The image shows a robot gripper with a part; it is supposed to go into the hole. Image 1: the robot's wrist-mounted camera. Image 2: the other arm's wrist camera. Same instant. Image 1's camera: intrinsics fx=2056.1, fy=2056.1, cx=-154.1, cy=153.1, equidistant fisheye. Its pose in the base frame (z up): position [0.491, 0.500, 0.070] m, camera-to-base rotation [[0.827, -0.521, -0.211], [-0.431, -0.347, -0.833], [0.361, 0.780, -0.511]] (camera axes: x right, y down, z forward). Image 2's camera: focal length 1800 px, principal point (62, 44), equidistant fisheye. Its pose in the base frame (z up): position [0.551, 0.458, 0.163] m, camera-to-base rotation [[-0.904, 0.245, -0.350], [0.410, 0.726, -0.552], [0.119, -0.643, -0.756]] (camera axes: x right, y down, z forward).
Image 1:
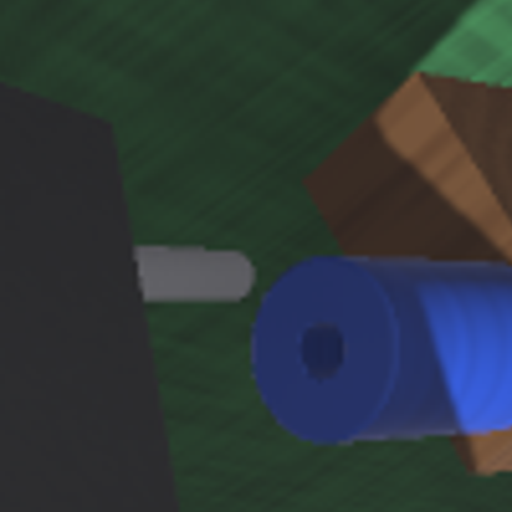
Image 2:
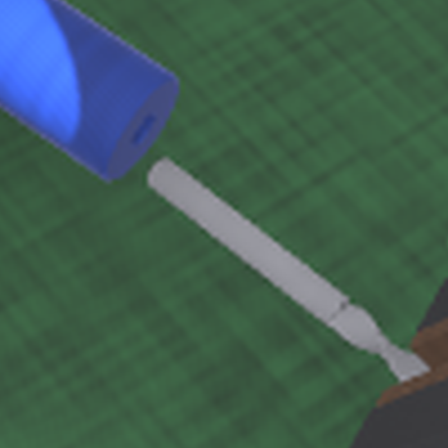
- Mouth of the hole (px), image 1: (320, 349)
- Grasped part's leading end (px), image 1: (234, 276)
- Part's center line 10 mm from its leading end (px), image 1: (160, 272)
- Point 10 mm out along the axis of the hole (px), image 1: (227, 350)
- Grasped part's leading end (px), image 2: (156, 170)
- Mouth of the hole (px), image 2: (143, 129)
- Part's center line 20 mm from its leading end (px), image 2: (299, 281)
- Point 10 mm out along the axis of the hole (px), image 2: (223, 184)
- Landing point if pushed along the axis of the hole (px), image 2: (144, 162)
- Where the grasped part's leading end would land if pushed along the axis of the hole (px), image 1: (247, 276)

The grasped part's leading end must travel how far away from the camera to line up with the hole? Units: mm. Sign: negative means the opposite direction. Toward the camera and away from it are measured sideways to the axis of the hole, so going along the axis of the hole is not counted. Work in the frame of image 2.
-8

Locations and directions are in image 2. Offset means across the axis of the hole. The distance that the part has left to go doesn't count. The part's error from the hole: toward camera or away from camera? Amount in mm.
Away from camera, 8 mm.

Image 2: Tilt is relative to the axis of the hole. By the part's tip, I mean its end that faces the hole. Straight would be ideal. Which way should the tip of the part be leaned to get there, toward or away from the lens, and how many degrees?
Toward the lens, 10°

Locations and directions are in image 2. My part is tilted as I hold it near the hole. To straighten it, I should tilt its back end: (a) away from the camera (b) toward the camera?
a

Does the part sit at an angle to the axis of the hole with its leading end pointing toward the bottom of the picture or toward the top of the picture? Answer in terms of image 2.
Up

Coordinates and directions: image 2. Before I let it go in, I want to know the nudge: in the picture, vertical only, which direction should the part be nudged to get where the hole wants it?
Up

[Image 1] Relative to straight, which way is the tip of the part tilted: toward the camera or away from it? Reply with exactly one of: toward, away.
away

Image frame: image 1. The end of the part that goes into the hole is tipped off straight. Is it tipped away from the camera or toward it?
away
